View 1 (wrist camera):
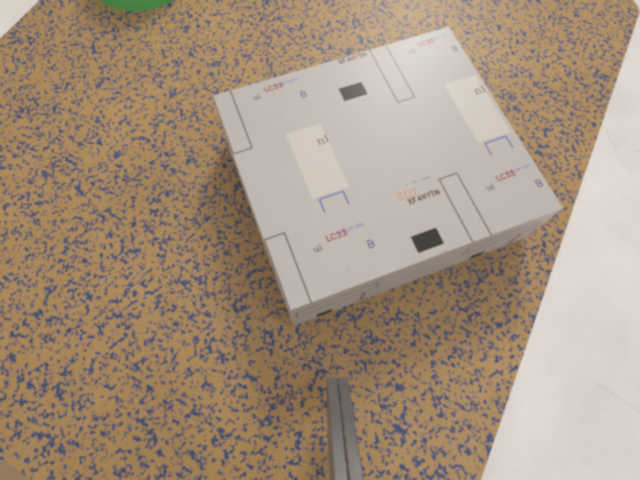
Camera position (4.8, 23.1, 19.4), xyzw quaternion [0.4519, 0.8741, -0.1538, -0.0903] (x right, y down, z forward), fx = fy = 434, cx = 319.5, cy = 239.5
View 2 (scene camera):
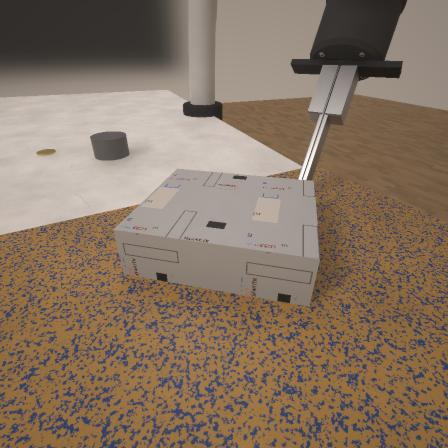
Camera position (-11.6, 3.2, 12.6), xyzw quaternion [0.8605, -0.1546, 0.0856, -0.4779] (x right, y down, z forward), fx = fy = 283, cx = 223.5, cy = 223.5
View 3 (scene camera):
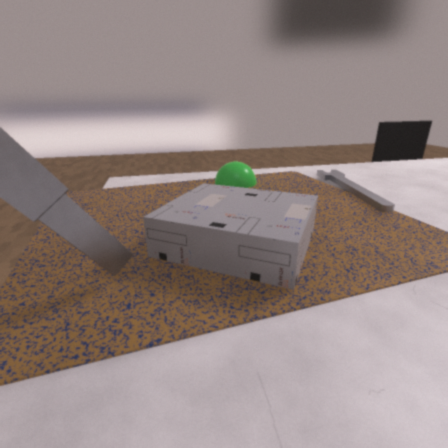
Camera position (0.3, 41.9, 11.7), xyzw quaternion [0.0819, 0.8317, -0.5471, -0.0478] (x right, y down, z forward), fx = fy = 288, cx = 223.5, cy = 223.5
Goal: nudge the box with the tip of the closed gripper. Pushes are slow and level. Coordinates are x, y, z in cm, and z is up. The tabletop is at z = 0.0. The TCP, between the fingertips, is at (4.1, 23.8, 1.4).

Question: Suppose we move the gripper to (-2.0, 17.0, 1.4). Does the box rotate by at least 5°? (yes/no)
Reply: yes
